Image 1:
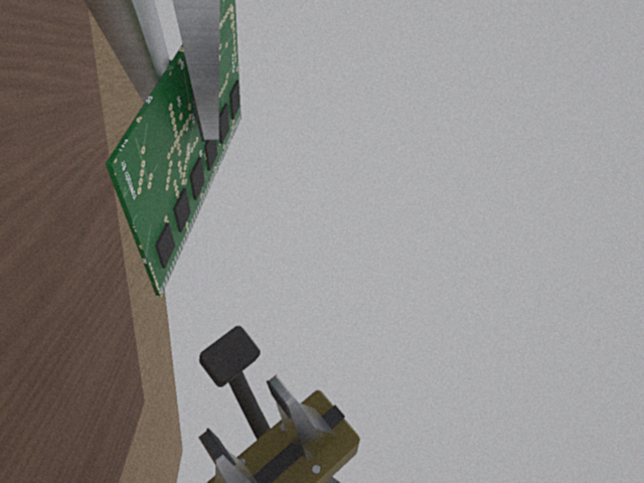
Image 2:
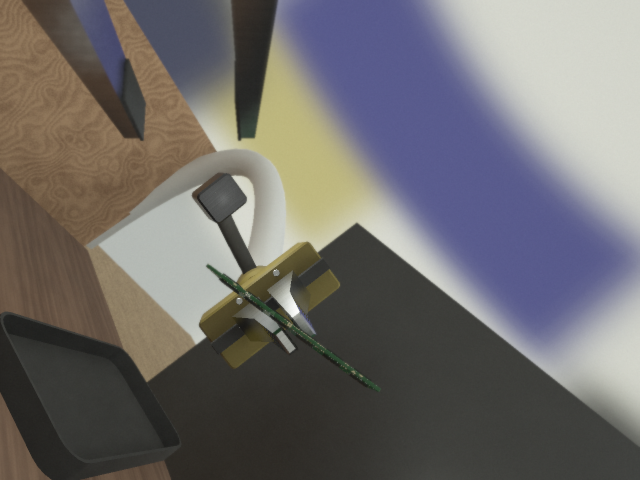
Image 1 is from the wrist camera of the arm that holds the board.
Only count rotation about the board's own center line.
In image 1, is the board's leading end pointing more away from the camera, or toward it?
away
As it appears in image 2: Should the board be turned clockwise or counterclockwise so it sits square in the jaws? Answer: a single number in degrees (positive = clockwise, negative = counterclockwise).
17
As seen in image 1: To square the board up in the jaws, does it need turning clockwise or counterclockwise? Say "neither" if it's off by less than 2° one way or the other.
counterclockwise
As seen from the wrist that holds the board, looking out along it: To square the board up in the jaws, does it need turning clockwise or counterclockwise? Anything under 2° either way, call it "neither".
counterclockwise
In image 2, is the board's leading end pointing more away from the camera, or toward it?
toward
